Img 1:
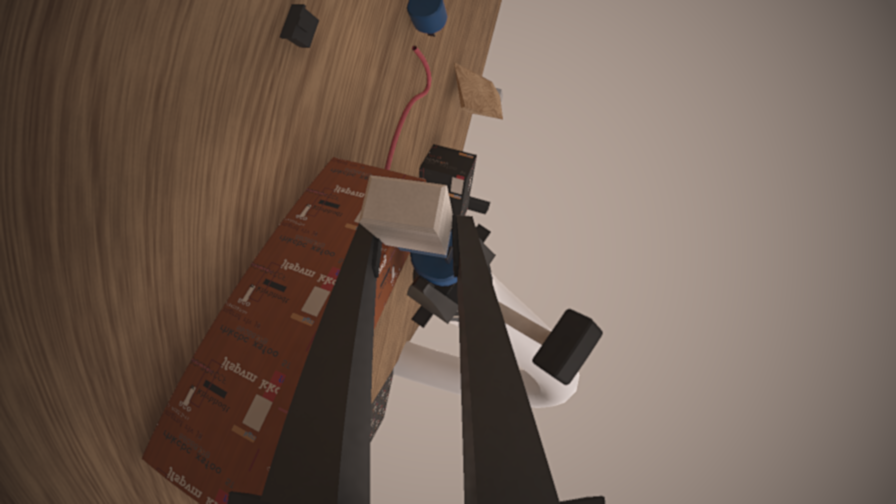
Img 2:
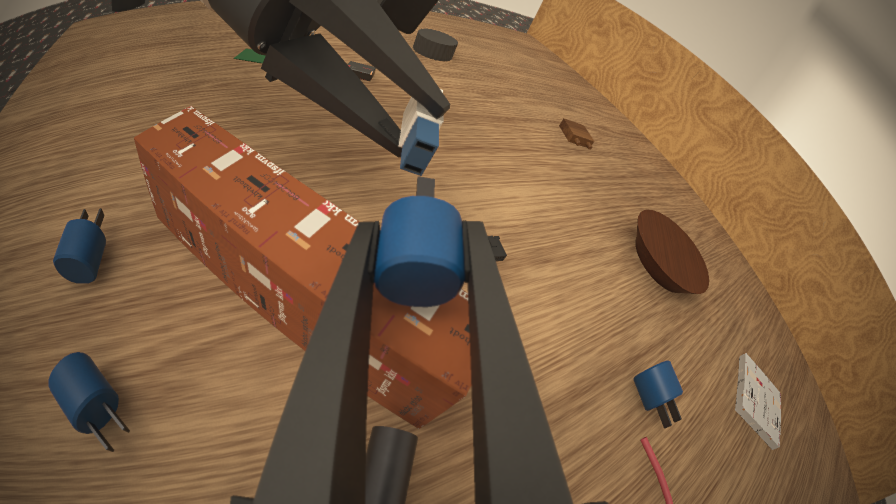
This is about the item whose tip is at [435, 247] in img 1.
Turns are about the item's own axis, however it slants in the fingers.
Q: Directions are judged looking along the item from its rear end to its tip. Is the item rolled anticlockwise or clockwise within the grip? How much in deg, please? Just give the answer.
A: clockwise, 12°
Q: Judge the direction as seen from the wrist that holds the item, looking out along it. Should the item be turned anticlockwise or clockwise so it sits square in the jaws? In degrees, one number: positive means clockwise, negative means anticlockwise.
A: -12
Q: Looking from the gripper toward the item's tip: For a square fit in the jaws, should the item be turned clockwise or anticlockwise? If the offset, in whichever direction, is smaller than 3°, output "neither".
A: anticlockwise
